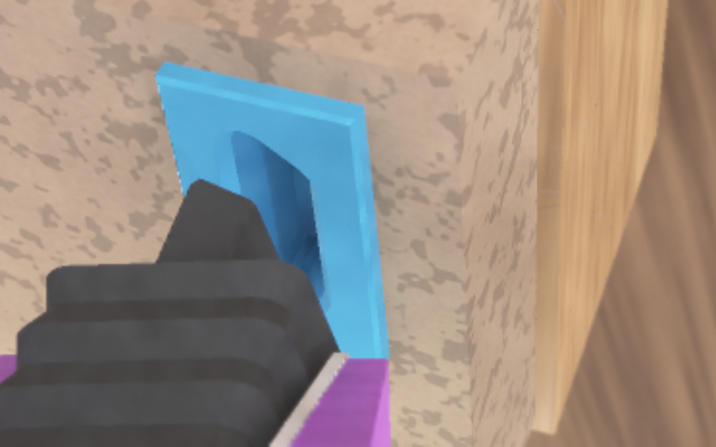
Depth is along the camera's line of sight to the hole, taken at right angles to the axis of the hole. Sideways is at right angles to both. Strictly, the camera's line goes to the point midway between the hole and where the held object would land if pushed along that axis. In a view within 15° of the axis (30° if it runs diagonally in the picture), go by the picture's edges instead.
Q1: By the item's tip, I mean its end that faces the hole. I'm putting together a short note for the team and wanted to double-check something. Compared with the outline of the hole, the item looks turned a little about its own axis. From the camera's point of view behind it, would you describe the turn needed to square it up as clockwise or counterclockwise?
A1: Clockwise

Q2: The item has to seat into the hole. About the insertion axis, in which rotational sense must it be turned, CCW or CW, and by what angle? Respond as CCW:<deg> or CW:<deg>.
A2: CW:9.9

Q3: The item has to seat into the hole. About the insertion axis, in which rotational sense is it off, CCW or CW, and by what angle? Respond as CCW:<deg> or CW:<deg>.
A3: CCW:9.9

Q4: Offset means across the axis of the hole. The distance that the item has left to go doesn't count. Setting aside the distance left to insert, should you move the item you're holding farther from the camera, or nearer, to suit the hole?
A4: Farther

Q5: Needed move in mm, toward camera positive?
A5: -7.2 mm

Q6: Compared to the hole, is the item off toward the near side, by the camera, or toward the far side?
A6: Toward the near side, 7.2 mm.

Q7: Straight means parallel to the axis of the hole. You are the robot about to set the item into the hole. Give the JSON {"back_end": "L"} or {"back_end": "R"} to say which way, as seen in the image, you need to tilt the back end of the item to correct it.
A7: {"back_end": "L"}
